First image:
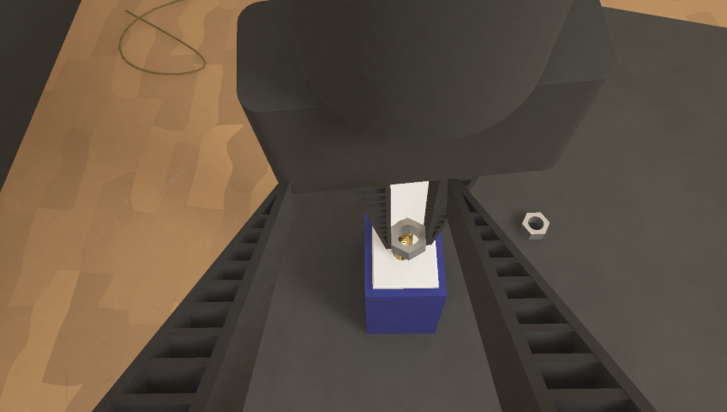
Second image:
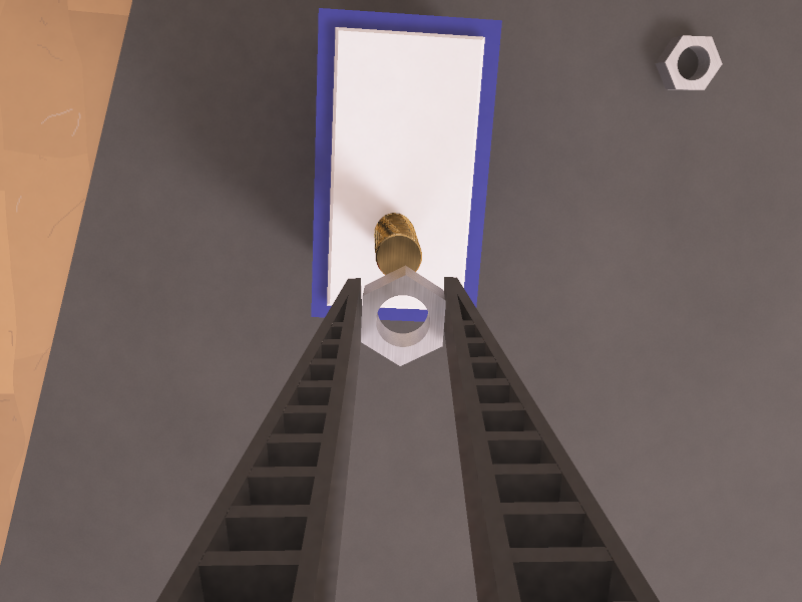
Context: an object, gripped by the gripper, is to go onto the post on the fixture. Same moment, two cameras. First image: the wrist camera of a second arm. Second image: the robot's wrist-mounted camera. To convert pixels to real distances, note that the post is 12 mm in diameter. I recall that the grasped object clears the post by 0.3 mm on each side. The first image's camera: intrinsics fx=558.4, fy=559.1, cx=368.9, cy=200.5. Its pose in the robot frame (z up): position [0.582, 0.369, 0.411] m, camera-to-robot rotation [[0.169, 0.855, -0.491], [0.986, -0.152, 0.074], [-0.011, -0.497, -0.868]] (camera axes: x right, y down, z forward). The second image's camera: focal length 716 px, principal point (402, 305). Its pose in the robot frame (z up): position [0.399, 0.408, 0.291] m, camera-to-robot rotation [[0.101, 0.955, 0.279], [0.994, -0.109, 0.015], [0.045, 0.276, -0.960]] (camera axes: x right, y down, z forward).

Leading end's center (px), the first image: (408, 242)
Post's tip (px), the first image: (404, 228)
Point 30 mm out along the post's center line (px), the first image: (406, 202)
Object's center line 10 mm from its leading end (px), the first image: (408, 235)
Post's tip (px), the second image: (399, 257)
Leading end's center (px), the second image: (402, 309)
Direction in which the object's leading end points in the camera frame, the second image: [0.00, -0.27, 0.96]
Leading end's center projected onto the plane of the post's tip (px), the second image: (401, 303)
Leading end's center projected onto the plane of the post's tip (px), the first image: (407, 246)
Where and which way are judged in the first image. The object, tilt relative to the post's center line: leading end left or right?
Right
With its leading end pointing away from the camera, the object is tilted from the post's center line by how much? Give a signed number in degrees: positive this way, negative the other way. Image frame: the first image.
0.3
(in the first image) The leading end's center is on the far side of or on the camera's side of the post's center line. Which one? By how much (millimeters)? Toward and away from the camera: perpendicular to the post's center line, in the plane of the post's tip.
11.6 mm to the camera's side
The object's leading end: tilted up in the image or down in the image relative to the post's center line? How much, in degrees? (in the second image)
0.1° down
